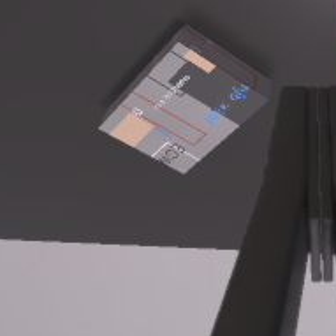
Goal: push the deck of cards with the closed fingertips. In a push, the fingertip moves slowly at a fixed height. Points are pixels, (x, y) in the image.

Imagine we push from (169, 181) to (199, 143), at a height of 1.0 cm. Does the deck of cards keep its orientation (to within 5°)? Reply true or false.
false
